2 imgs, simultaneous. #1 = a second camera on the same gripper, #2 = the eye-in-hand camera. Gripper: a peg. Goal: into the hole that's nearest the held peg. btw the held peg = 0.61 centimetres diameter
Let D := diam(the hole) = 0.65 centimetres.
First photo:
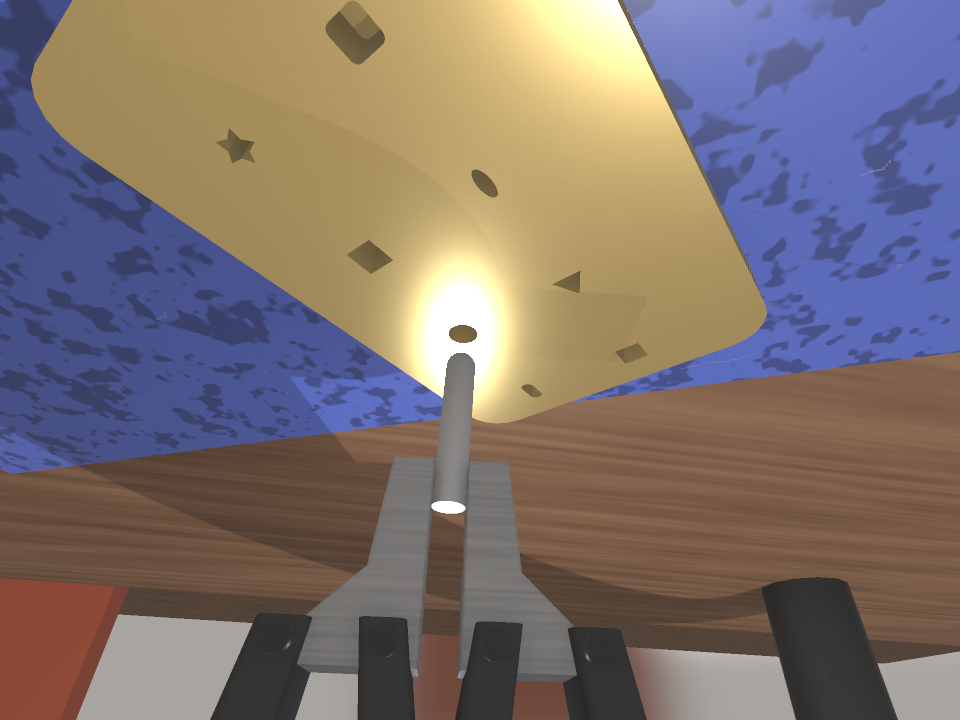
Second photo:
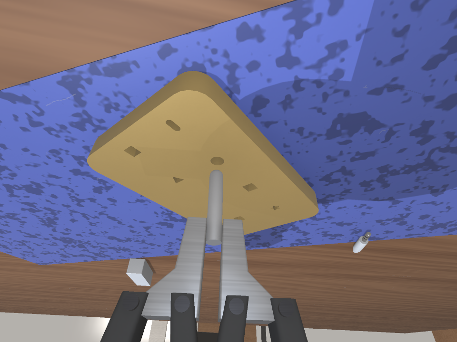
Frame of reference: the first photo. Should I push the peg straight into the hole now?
Yes. It's lined up and straight, so slide it straight in.
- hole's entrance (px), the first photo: (463, 334)
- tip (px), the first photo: (461, 355)
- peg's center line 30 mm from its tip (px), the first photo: (450, 486)
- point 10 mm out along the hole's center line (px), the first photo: (460, 370)
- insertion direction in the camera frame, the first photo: [0.03, -0.80, 0.60]
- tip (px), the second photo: (216, 171)
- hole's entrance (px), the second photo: (217, 161)
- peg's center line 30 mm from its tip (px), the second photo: (214, 232)
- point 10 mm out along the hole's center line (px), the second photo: (216, 178)
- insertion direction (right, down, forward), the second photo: [0.03, -0.80, 0.60]
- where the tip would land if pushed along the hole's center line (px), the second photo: (217, 161)
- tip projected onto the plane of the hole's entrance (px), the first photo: (463, 334)
